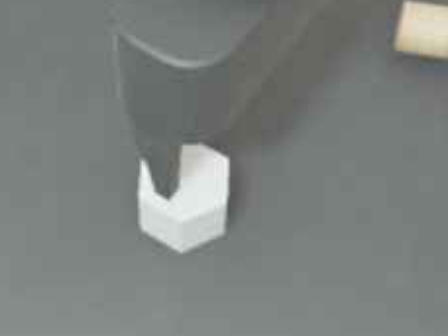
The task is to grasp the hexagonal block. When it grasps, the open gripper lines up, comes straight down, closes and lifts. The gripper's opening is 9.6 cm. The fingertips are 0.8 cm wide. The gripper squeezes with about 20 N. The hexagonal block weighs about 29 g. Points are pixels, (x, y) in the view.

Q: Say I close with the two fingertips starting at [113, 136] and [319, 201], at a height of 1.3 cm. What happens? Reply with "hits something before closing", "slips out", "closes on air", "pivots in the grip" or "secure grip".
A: slips out
